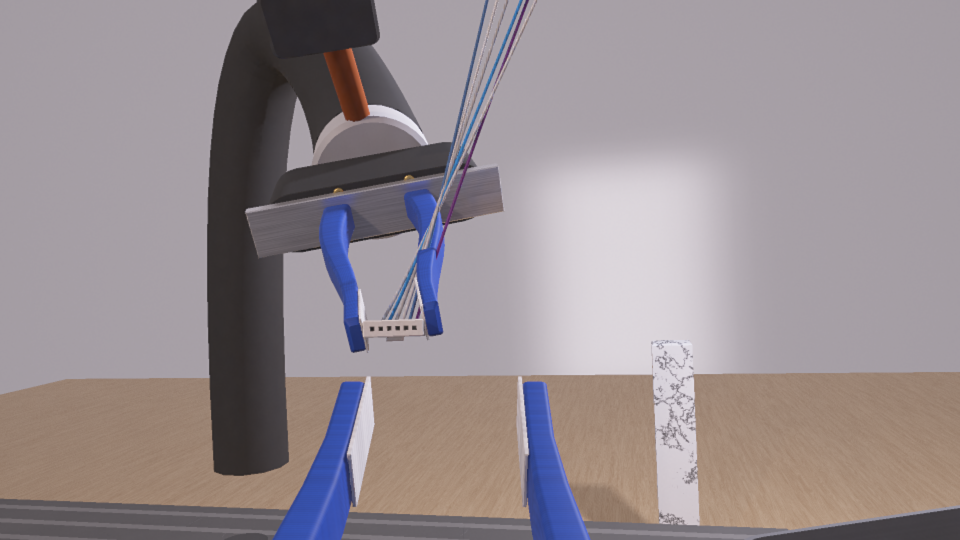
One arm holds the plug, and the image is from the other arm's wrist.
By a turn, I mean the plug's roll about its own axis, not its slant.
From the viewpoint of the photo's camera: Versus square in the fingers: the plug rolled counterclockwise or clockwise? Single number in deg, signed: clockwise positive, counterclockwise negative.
+9.9

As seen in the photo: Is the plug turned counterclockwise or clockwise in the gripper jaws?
Clockwise
